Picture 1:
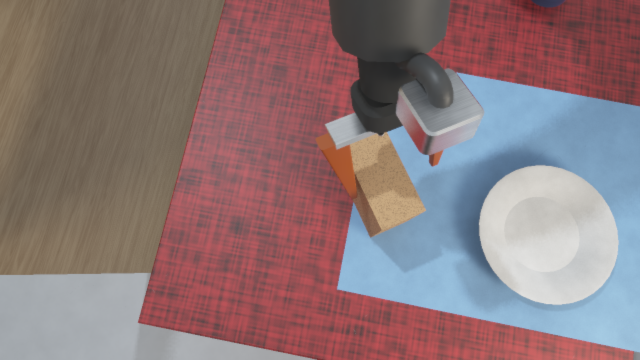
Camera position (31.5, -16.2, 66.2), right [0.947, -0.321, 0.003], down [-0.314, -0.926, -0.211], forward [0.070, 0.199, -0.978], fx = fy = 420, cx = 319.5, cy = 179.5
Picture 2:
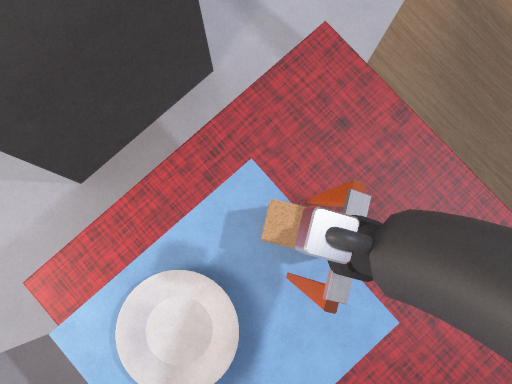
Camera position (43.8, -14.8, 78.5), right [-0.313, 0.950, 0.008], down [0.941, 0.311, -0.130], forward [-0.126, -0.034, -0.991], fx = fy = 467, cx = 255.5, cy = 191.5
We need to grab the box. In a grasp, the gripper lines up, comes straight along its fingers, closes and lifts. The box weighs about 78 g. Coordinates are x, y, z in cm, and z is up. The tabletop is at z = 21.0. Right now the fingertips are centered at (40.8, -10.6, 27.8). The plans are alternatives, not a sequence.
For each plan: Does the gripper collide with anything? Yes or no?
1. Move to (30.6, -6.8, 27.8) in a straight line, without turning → Yes
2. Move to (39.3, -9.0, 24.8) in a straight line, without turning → No
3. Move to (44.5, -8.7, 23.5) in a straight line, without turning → Yes
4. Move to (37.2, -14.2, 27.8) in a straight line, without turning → Yes
